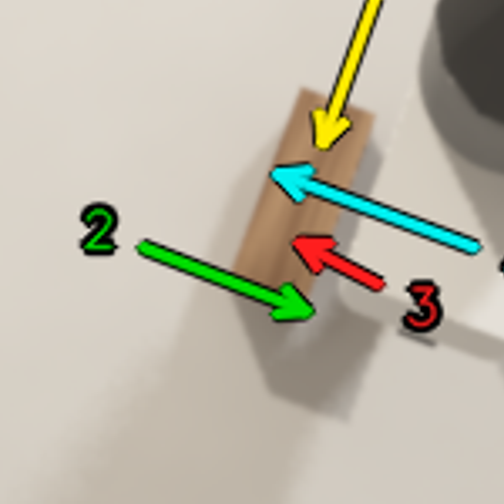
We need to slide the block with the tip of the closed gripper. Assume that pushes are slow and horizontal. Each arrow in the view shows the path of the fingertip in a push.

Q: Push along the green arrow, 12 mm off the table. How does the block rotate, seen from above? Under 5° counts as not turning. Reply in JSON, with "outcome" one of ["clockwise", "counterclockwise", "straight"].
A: {"outcome": "counterclockwise"}
